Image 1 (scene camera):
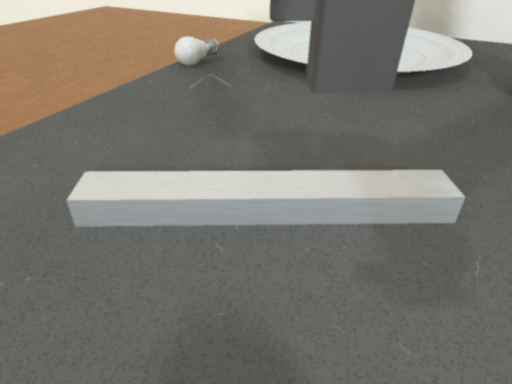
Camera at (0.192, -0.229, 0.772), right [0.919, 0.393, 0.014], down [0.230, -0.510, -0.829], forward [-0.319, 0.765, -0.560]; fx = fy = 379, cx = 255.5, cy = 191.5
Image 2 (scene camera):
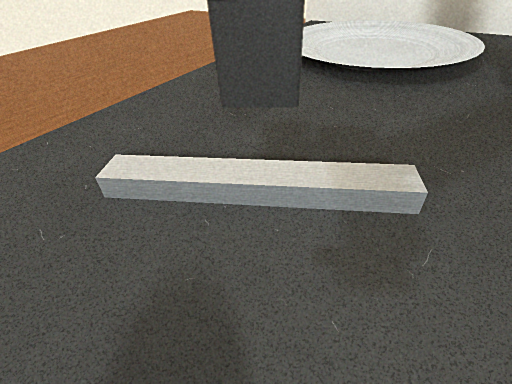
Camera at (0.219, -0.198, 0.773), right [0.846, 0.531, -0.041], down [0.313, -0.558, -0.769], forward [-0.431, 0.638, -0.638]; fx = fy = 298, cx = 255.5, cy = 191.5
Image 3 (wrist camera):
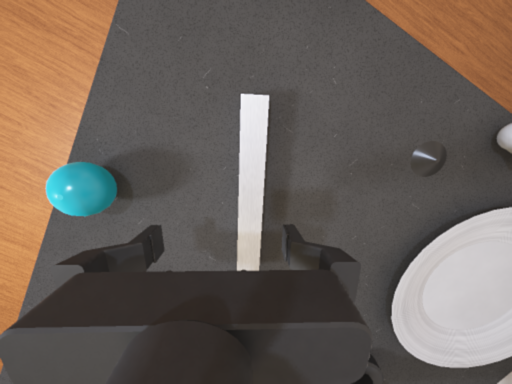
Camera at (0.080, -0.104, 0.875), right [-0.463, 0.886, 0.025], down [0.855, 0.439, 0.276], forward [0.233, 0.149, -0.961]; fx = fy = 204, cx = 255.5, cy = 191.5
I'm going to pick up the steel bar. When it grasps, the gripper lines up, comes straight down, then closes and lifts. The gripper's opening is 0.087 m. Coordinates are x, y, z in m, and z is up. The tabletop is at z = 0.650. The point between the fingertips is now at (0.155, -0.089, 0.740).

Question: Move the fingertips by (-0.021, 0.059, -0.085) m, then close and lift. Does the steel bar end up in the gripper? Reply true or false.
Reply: false

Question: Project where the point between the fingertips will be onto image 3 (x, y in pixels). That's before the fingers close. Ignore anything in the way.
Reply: (286, 207)

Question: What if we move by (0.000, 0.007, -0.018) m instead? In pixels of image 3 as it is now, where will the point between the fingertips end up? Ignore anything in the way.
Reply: (233, 230)

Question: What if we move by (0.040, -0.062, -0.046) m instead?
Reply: (152, 220)
